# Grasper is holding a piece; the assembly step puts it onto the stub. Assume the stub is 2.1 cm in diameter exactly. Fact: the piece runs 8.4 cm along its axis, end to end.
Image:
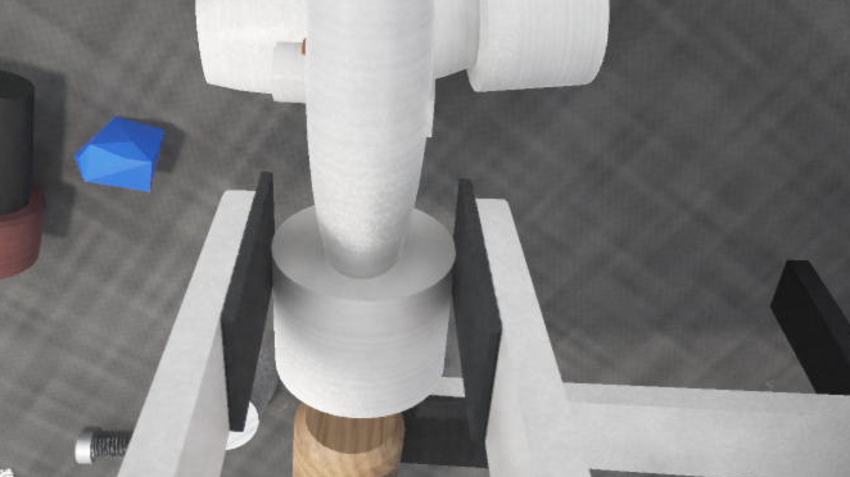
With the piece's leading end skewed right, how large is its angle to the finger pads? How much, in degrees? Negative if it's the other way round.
0

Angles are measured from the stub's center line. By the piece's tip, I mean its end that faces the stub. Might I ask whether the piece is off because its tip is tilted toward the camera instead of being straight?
Yes

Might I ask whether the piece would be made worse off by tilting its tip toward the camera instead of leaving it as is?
Yes

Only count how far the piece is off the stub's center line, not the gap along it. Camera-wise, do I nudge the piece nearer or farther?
nearer

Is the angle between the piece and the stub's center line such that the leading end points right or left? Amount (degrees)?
Right, 3°

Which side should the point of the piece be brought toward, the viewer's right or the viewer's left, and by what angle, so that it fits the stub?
The viewer's left, 3°

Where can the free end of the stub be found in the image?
(350, 416)

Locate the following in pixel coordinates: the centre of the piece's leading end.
(359, 356)

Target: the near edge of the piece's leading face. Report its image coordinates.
(353, 419)

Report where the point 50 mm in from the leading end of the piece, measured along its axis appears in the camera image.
(368, 101)

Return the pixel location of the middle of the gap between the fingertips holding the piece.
(364, 225)

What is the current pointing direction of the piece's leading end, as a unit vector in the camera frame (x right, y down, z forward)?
[-0.02, 0.86, 0.51]

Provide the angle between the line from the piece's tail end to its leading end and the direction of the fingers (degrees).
90°

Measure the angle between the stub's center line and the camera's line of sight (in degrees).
41°

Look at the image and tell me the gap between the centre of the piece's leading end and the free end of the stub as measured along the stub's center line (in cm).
1.3 cm

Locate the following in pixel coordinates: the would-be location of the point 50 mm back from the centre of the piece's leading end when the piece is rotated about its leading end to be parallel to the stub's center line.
(383, 110)

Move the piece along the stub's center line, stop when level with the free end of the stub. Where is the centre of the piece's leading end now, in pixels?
(355, 406)
